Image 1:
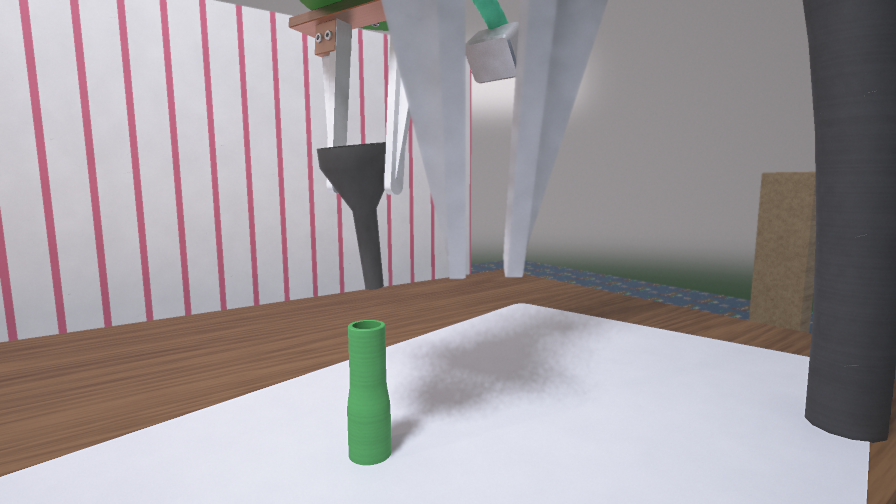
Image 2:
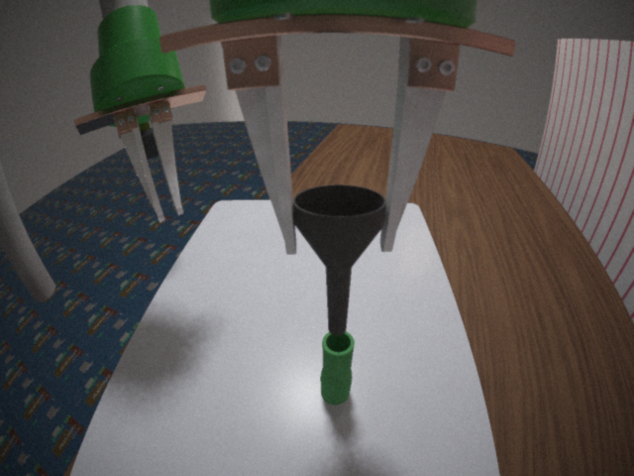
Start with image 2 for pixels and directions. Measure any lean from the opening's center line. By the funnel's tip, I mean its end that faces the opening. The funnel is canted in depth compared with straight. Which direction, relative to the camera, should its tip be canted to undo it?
Away from the camera
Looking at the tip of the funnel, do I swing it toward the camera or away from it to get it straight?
Away
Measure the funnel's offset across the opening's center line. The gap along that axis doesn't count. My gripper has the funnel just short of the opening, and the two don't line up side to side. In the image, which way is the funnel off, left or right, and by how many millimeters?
Left, 1.1 mm
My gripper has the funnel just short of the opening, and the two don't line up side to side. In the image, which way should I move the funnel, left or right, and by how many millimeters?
Right, 1.1 mm
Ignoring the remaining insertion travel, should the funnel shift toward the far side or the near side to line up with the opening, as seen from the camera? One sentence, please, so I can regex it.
It should shift toward the far side.
